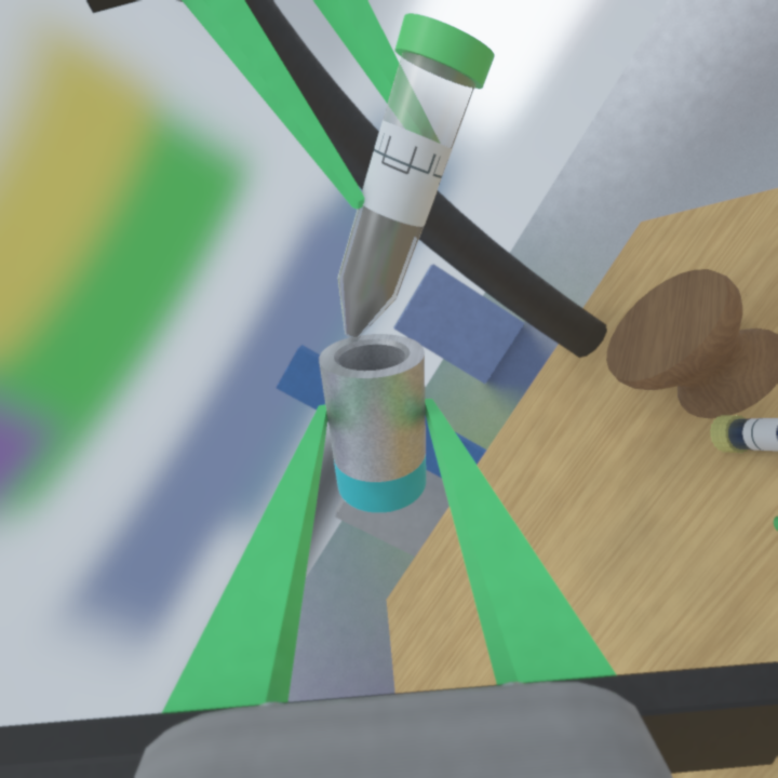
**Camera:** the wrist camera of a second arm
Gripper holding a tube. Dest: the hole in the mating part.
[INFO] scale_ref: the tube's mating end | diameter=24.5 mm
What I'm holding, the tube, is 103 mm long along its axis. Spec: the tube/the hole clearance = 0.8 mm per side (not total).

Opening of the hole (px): (371, 353)
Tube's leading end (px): (351, 335)
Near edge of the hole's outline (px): (373, 368)
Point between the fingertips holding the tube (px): (403, 185)
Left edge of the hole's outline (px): (338, 356)
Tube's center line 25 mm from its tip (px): (370, 280)
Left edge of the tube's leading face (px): (344, 333)
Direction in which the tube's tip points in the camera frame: [-0.33, 0.80, 0.50]
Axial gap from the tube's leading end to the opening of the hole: 0.0013 m
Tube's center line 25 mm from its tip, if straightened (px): (345, 275)
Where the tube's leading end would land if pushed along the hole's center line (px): (352, 338)

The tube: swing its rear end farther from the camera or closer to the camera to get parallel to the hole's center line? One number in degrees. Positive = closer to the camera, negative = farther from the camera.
-5

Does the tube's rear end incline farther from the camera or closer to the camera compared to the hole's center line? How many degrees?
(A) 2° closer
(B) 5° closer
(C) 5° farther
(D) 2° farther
B

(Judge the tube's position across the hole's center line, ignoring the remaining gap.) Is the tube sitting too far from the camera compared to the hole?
Yes

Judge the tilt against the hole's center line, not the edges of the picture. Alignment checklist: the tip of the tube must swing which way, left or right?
right
